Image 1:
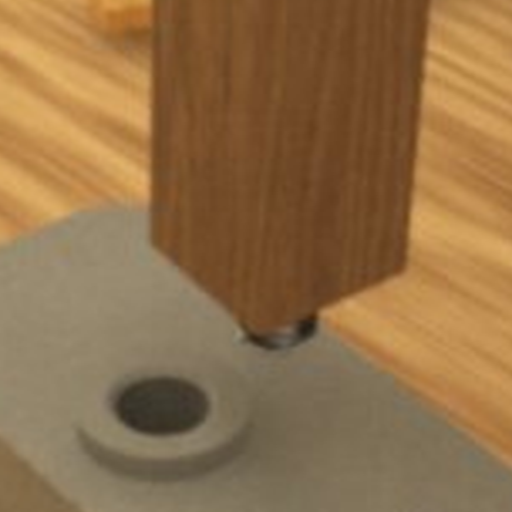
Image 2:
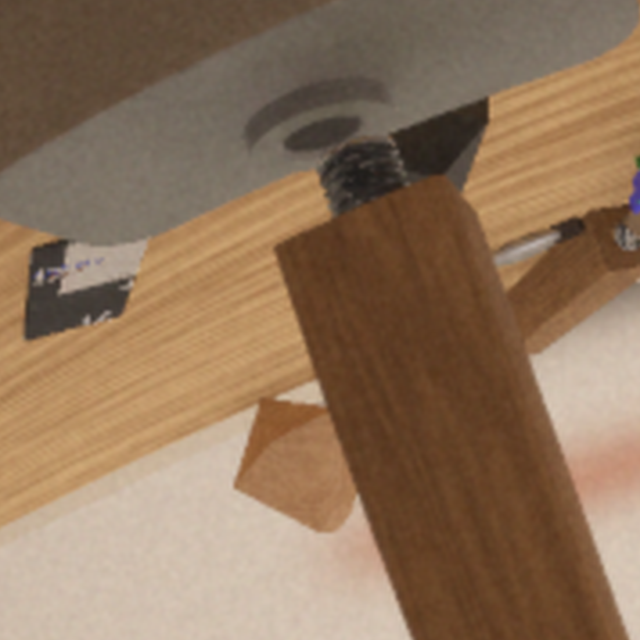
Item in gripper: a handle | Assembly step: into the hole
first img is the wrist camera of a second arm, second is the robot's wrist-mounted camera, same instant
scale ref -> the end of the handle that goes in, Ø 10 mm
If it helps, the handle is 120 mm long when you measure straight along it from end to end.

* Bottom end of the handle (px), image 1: (273, 328)
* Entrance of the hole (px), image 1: (162, 400)
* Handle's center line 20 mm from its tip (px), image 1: (280, 179)
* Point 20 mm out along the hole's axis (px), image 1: (159, 253)
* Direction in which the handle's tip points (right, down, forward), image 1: [-0.02, 0.76, 0.65]
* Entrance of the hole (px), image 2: (324, 138)
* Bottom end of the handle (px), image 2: (354, 153)
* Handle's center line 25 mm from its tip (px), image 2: (420, 343)
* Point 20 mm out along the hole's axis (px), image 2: (364, 275)
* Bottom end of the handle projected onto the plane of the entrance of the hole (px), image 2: (337, 94)
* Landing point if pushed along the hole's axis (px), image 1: (272, 388)

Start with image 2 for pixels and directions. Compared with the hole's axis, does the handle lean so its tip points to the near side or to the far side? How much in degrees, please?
0 deg

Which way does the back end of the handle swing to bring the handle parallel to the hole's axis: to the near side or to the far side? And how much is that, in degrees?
0 deg

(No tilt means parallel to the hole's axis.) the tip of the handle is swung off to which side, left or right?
left

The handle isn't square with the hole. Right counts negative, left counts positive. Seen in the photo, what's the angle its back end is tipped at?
-2°

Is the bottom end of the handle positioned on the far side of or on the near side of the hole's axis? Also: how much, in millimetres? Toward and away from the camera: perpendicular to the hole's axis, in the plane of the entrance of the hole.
12 mm to the near side

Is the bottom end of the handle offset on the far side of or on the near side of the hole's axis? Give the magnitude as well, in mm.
12 mm to the near side

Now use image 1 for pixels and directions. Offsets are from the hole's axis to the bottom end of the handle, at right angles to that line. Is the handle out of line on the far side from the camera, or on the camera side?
On the far side from the camera, 2 mm.
